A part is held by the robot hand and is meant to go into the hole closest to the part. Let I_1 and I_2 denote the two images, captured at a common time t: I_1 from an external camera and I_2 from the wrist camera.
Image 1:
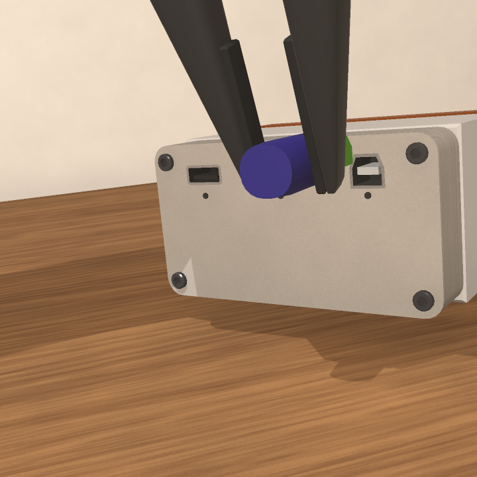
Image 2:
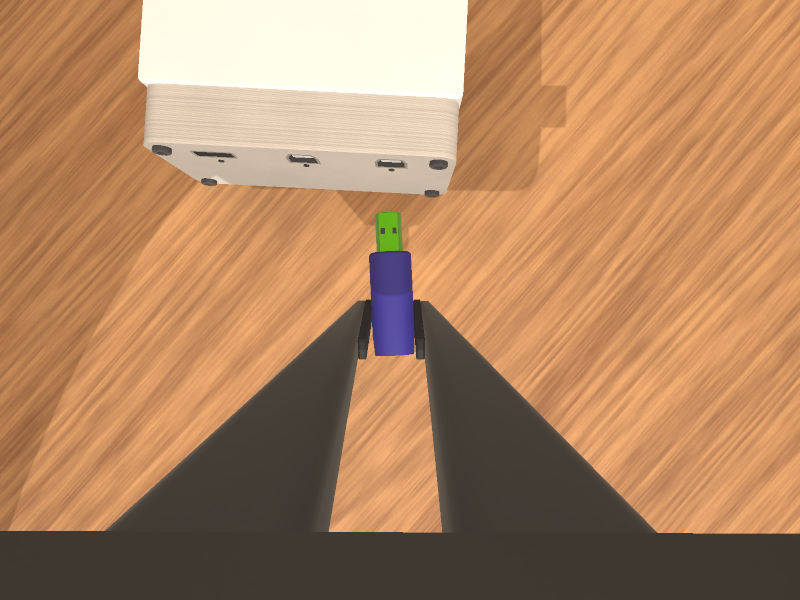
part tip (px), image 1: [337, 150]
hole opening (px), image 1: [366, 171]
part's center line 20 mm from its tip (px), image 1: [307, 159]
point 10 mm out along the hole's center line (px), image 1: [351, 176]
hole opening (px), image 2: [391, 163]
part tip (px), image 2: [388, 214]
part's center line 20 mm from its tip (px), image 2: [391, 279]
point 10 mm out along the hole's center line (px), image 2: [389, 194]
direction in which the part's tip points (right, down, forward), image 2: [-0.05, -1.00, 0.03]
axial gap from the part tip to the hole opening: 17.8 mm
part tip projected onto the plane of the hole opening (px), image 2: [391, 156]
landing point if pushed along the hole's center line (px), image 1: [365, 142]
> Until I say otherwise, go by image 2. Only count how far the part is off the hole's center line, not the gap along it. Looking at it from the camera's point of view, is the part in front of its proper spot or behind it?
front
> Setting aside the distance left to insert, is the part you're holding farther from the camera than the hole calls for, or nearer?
Nearer
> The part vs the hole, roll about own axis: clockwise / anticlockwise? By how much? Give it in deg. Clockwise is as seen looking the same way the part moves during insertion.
clockwise, 0.4°
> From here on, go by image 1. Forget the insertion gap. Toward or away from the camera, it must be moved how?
Away from the camera
